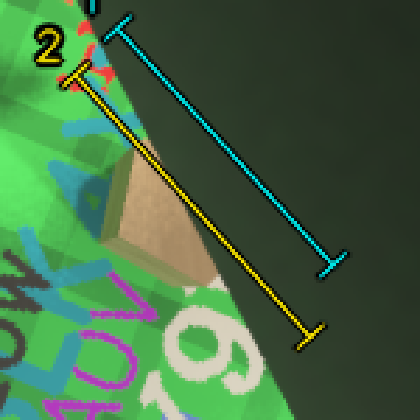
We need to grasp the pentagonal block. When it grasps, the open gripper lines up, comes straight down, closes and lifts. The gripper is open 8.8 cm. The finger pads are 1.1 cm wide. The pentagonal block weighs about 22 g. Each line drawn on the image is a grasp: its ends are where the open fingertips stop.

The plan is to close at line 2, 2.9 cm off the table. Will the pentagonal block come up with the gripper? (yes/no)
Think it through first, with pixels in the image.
Open fingertips: [75, 75] and [310, 337]
Way in: clear.
The fingers overlap it by 0.7 cm from their tips.
Width at the pads: 3.6 cm
Once gripped, the pads press on it head-on.
Weight: about 22 g
Center of mass: [177, 209], 0.2 cm horizontally from the middle of where it's gripped
The pads can hold that.
Answer: yes
